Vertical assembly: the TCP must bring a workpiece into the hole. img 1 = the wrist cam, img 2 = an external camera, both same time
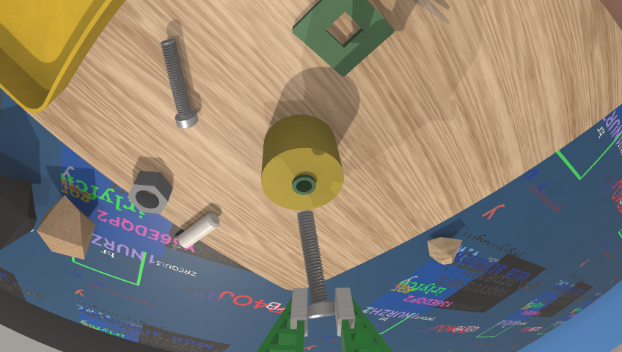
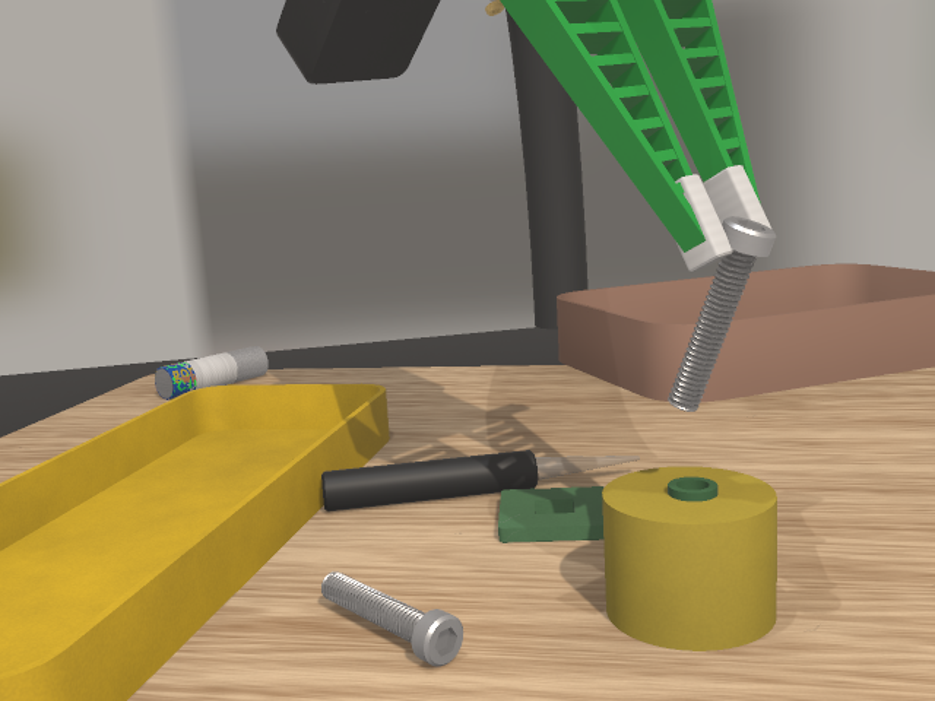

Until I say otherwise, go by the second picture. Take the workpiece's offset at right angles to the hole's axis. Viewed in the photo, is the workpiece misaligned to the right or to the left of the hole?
Left
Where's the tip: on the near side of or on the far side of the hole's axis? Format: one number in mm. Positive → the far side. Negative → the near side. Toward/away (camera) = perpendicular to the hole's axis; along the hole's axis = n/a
0.7
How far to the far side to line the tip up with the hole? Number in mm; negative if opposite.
-0.7
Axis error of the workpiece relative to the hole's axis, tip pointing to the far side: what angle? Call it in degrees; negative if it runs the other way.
9
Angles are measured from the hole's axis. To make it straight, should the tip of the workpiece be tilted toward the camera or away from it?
The tip should be tilted 9° toward the camera.
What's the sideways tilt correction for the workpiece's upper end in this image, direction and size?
Left, 20°
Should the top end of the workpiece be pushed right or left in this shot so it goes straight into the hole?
Left.
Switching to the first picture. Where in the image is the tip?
[305, 213]
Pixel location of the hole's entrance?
[304, 186]
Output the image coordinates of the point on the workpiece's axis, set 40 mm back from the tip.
[319, 299]
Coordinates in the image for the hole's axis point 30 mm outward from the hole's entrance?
[308, 231]
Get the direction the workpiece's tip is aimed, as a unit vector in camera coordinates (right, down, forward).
[-0.15, -0.87, 0.46]
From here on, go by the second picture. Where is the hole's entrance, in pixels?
[692, 484]
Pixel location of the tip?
[682, 404]
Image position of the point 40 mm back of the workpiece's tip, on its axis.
[739, 256]
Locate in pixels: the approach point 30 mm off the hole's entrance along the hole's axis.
[690, 368]
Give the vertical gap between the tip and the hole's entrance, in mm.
20.7 mm
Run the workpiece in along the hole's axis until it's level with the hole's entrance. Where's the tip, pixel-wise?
[683, 483]
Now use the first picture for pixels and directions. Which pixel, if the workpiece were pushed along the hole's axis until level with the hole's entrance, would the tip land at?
[302, 183]
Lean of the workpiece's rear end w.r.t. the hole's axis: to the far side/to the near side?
far side
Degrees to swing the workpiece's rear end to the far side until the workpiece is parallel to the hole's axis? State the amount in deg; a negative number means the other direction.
-21
